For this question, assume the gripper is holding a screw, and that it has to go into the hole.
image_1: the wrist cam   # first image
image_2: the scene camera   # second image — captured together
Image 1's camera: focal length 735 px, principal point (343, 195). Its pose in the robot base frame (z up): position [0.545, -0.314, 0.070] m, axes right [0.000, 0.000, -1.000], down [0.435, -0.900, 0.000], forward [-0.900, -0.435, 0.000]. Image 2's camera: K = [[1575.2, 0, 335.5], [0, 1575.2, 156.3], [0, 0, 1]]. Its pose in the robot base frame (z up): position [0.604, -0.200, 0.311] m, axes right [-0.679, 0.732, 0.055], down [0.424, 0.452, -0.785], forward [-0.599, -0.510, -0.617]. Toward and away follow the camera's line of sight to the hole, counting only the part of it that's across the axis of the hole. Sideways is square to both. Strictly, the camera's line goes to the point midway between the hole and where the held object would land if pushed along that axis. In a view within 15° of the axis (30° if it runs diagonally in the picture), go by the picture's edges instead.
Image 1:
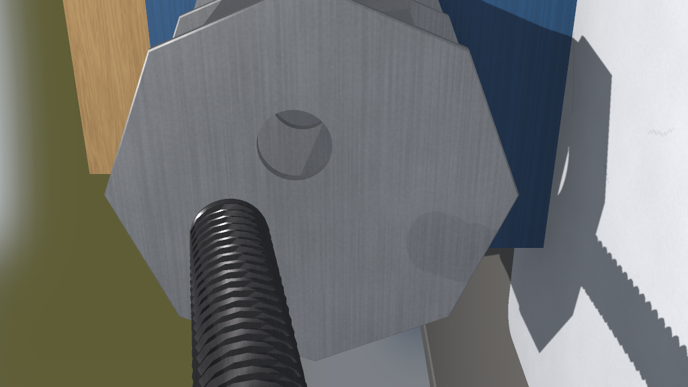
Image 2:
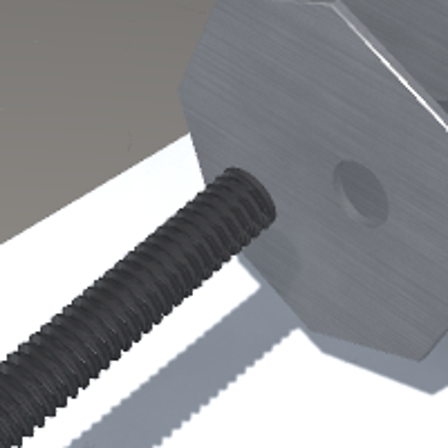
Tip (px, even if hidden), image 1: (229, 232)
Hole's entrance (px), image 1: (294, 145)
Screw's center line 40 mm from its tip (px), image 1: (244, 350)
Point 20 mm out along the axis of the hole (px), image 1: (288, 182)
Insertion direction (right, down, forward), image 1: [0.00, -0.44, 0.90]
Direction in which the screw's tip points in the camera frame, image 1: [-0.20, -0.41, 0.89]
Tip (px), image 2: (251, 194)
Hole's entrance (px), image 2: (360, 194)
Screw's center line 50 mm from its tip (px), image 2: (82, 341)
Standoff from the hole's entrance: 28.2 mm
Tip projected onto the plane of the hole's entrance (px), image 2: (339, 140)
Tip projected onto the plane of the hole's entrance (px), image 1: (245, 174)
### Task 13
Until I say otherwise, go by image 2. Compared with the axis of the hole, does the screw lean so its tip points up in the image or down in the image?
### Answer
Up
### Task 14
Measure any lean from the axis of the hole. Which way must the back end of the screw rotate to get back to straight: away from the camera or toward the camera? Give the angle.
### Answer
Toward the camera, 8°
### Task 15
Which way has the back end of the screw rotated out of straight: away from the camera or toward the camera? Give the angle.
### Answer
Away from the camera, 8°
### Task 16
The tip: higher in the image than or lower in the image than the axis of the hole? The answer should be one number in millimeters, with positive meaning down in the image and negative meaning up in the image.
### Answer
-13.0
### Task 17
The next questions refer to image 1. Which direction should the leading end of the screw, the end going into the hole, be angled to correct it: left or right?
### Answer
right
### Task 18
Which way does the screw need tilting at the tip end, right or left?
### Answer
Right
